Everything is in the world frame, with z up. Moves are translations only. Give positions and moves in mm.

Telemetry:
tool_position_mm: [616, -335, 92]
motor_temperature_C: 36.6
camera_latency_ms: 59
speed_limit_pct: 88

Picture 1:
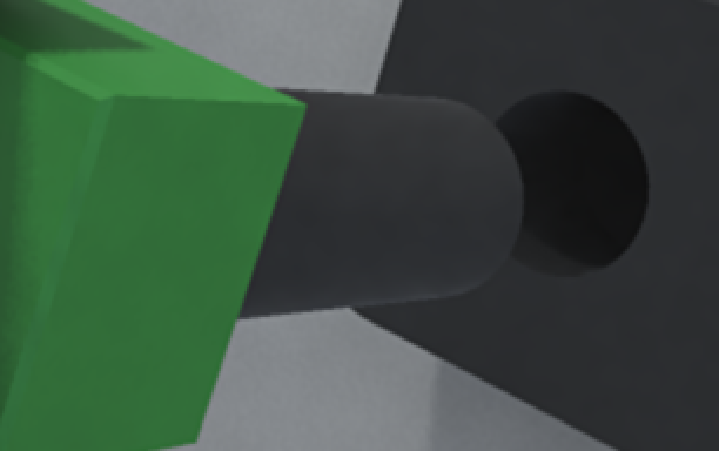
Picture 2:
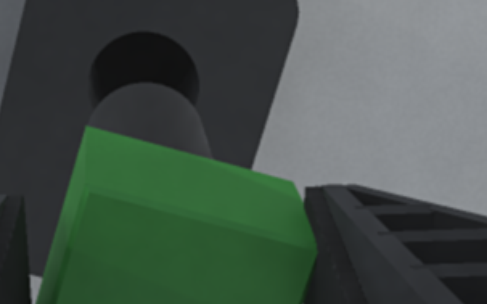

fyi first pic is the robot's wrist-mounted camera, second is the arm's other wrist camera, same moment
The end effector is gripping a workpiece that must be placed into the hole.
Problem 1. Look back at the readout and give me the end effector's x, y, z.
[616, -335, 92]
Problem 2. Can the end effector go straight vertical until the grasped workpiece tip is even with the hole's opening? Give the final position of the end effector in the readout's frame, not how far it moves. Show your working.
Now at [616, -335, 92]
Move by [0, 0, -24]
x: 616 + 0 = 616
y: -335 + 0 = -335
z: 92 - 24 = 68
Answer: [616, -335, 68]
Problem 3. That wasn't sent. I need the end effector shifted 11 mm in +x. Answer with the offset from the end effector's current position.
[11, 0, 0]
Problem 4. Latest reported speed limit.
88%
